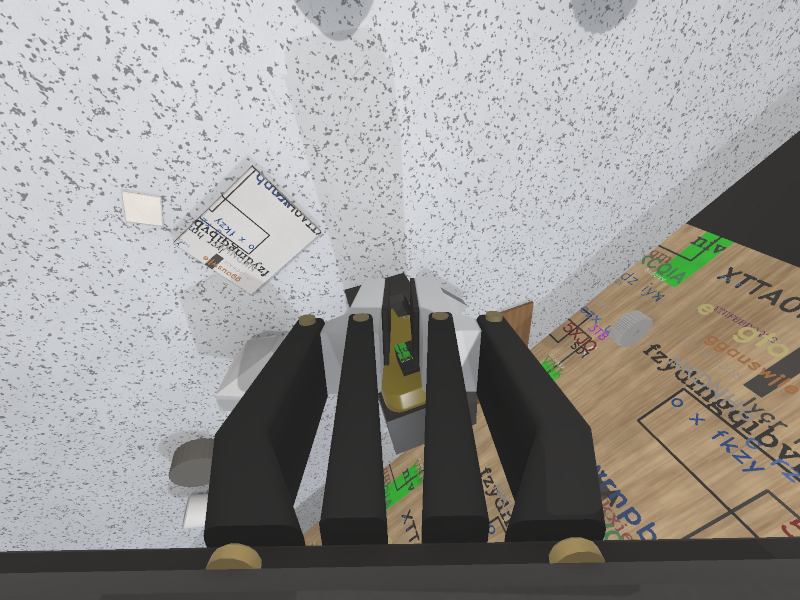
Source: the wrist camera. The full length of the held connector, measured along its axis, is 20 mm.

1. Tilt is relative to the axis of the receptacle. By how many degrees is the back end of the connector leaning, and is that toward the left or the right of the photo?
10°, toward the left.

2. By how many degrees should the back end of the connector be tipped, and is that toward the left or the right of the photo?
10°, toward the right.

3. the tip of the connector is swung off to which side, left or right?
right

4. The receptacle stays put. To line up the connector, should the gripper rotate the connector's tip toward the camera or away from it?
Rotate the tip 24° toward the camera.

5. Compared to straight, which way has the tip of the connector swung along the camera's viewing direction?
Away from the camera

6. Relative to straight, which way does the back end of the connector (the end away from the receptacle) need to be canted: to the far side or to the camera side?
Far side
